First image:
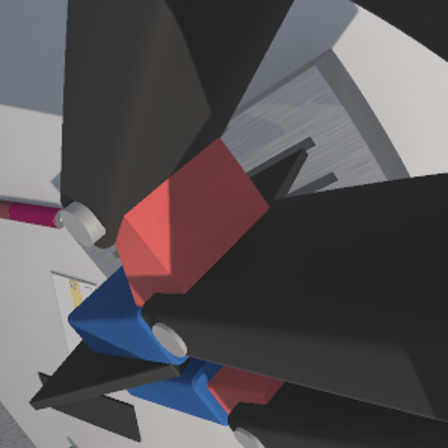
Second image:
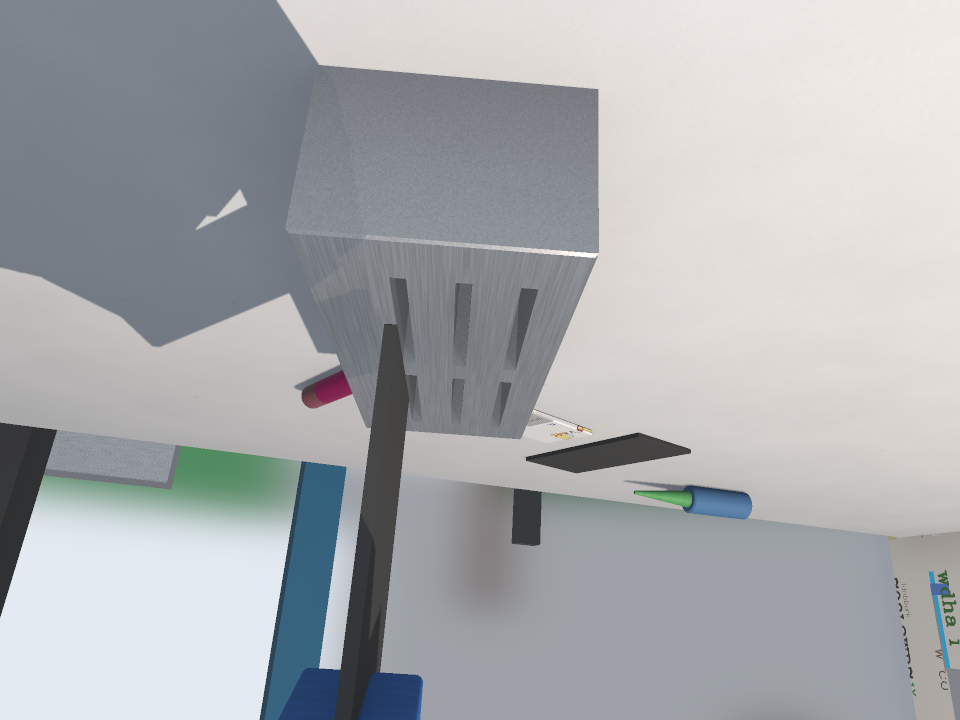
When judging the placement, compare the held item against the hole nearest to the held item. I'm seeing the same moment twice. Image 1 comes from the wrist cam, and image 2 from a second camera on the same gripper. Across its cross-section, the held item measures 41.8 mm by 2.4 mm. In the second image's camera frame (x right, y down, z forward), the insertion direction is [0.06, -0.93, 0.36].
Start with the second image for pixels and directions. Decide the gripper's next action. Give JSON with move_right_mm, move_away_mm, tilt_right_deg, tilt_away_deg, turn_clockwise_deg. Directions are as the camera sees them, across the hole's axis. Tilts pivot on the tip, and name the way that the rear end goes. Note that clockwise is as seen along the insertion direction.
{"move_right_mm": 0.2, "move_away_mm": 0.1, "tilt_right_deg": 0, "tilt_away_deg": 0, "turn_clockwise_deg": 0}

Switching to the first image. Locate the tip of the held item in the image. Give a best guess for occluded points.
[247, 183]

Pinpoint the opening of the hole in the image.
[256, 172]

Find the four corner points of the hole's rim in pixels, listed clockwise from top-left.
[204, 197], [310, 136], [316, 145], [209, 204]

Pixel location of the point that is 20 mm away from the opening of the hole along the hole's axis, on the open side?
[235, 200]

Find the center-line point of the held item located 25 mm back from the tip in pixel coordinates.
[217, 223]

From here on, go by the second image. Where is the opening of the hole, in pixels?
[404, 326]

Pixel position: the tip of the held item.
[398, 365]

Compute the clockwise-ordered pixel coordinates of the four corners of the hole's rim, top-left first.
[388, 277], [406, 278], [415, 362], [402, 361]

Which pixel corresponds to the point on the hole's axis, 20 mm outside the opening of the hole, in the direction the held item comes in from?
[393, 417]

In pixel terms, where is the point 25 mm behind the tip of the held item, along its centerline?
[384, 487]

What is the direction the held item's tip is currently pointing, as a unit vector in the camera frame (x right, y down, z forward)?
[0.06, -0.93, 0.37]

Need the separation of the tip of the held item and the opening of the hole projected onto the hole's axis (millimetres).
9.0

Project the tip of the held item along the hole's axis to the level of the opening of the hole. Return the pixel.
[403, 325]

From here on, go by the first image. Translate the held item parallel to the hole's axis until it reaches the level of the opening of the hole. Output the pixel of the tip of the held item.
[256, 171]
